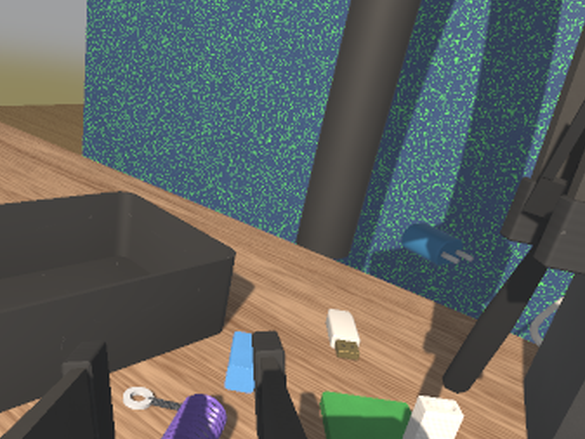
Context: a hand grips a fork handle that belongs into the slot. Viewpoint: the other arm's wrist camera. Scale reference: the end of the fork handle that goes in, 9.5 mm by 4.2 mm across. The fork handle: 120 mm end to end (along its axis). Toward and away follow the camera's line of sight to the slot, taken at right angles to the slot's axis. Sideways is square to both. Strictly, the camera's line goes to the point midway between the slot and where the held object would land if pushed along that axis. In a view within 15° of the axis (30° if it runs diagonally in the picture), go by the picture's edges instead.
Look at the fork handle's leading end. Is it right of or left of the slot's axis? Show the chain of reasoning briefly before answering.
Bottom at (452, 388), slot at (441, 405)
Gap along the axis ≈ 8.8 mm
Pushed straight in, it lands at (444, 407)
Its miss has a component of 3.7 px right
Scale that way ≈ 3.04 px/mm
Offset = 3.7 / 3.04 = 1.2 mm
Final answer: right
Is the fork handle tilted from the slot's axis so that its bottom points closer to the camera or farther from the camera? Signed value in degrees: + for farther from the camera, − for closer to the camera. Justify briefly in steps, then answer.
If it were straight, the fork handle would be seen about 60° from end-on
It's seen about 35° from end-on
Its rear end leans 60 - 35 = 25° closer to the camera, so its bottom points farther from the camera
Final answer: 25
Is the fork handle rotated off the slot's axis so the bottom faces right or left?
left
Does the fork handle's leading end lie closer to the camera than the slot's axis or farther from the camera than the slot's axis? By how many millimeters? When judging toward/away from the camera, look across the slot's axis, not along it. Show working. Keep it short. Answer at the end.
Bottom at (452, 388), slot at (441, 405)
Gap along the axis ≈ 8.8 mm
Pushed straight in, it lands at (444, 407)
Its miss has a component of 0.9 px closer to the camera
Scale that way ≈ 1.48 px/mm
Offset = 0.9 / 1.48 = 0.6 mm
Final answer: 0.6 mm closer
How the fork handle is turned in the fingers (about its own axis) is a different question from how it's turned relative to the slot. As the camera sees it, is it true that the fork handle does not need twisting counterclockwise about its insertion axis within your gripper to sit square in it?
No
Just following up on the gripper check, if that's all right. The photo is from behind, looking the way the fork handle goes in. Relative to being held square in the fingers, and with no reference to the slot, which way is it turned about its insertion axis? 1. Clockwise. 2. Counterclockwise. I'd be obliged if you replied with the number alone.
1
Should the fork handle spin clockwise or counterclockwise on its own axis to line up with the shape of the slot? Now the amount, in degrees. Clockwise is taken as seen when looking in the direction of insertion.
Unclear from this view: probably between 2° counterclockwise and 30° counterclockwise. A closer look or another angle would help.
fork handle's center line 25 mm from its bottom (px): (477, 350)
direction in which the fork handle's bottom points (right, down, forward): [-0.01, 0.63, 0.77]
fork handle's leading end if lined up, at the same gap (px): (448, 386)
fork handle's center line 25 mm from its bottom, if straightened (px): (476, 328)
